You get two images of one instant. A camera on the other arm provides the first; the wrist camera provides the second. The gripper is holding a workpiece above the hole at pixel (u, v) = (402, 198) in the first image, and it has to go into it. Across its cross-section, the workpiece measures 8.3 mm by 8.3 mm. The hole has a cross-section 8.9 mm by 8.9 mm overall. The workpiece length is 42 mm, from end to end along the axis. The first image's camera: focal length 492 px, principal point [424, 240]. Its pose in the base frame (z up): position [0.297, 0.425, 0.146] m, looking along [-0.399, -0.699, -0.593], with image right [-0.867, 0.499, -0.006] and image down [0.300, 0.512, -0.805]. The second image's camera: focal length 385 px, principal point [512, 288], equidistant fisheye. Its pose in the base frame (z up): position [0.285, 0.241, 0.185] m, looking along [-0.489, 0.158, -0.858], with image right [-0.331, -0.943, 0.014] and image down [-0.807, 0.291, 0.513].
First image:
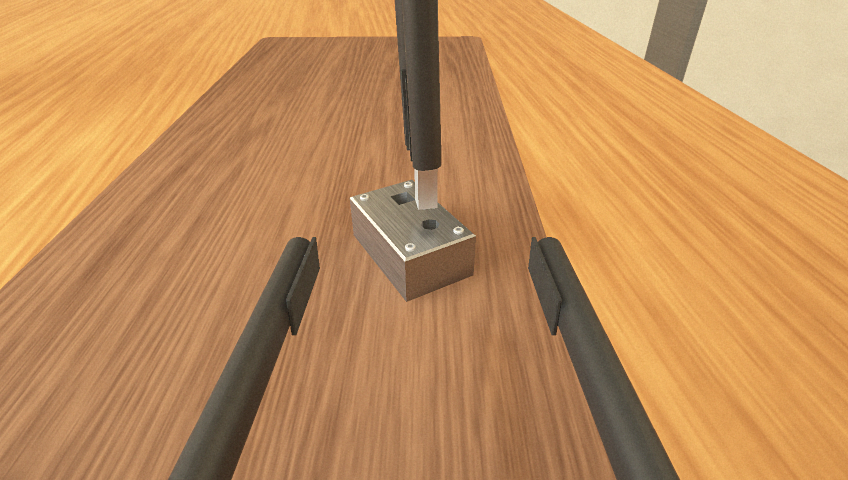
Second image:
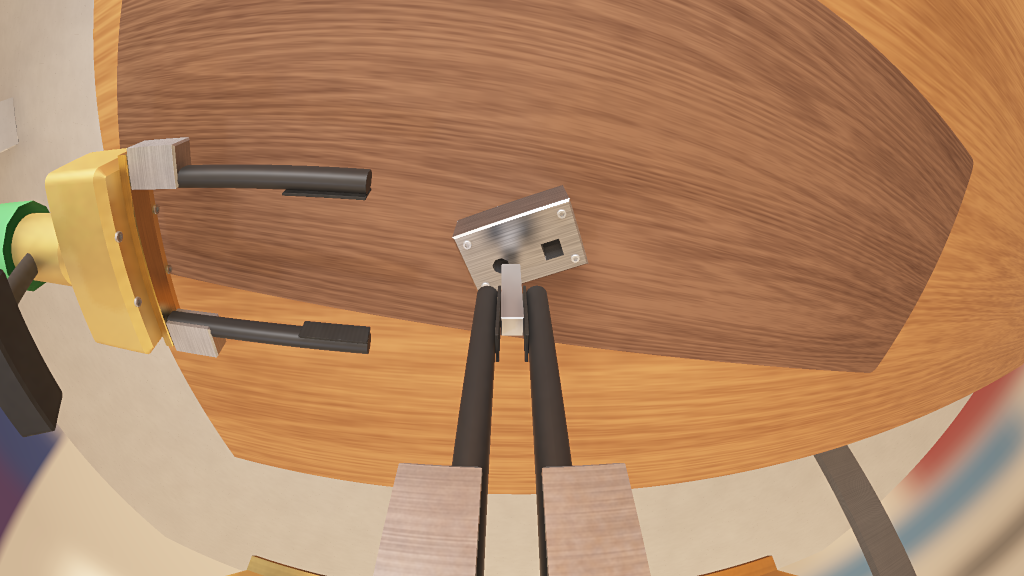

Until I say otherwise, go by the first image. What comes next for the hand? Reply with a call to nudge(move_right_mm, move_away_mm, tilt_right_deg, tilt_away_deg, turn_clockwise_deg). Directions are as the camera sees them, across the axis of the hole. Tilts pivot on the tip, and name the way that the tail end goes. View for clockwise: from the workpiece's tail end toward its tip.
nudge(-10.5, 18.1, 0, 0, -19)
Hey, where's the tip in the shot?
[426, 204]
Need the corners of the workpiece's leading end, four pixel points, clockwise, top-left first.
[415, 200], [433, 198], [437, 208], [418, 210]
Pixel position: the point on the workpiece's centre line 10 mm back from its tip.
[426, 184]
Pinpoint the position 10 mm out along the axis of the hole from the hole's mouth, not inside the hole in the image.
[402, 179]
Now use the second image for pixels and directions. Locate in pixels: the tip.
[510, 271]
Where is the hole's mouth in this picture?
[552, 249]
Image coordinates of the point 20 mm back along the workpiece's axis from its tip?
[511, 295]
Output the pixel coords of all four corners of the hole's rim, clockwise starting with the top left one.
[540, 244], [558, 238], [564, 254], [546, 260]
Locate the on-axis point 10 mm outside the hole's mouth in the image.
[554, 259]
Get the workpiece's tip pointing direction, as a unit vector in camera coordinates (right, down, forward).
[-0.01, -0.51, 0.86]
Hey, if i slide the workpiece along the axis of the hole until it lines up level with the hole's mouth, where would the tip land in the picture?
[510, 264]
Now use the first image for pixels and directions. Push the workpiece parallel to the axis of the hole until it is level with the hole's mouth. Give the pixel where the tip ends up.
[426, 218]
